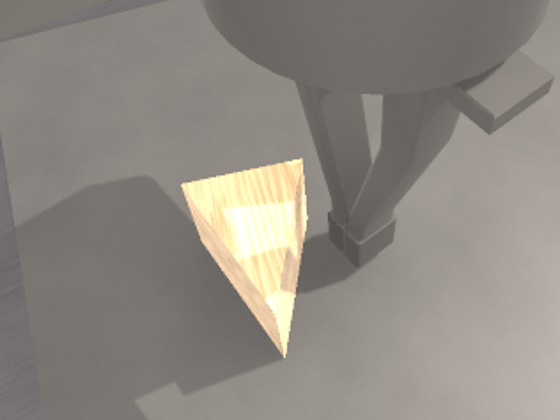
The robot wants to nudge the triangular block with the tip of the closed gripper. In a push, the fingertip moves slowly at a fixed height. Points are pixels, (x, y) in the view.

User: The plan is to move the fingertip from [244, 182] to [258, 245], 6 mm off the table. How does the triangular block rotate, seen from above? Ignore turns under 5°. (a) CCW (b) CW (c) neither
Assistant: c
